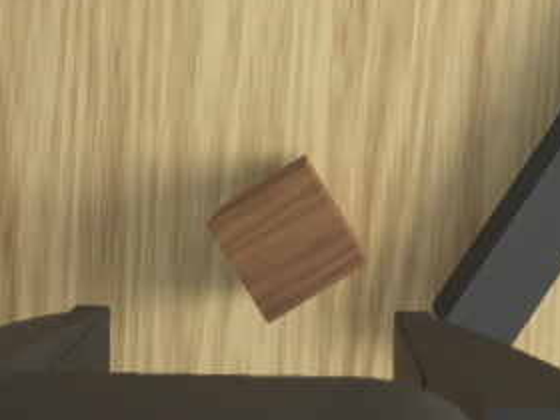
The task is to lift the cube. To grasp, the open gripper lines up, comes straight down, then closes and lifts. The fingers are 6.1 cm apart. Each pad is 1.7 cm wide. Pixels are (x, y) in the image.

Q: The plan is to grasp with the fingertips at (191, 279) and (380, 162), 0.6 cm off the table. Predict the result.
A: It's held firmly, and lifts cleanly.
